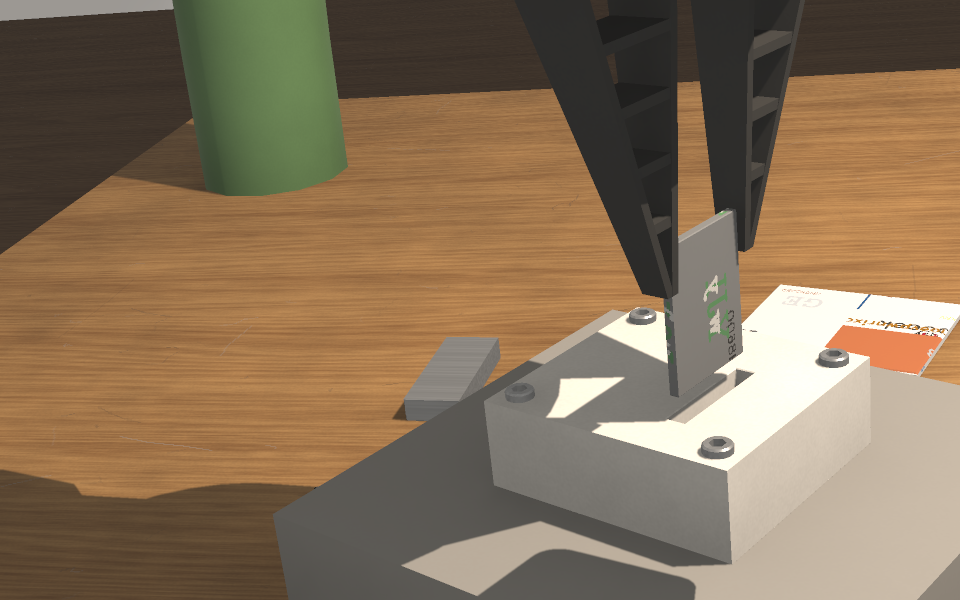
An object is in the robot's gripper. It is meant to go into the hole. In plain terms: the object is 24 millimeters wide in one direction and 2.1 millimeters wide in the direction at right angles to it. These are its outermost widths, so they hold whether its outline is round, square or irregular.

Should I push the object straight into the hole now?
Yes. It's lined up and straight, so slide it straight in.
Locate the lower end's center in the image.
(707, 373)
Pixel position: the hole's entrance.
(711, 394)
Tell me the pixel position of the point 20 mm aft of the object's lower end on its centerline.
(702, 283)
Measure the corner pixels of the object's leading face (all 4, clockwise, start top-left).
(670, 395), (734, 350), (743, 352), (678, 398)
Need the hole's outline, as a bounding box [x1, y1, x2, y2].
[666, 368, 754, 423]
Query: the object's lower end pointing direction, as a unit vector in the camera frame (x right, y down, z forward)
[0.11, 0.92, 0.37]
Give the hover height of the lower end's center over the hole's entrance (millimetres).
5.2
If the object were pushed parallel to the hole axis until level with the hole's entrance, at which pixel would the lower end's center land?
(708, 396)
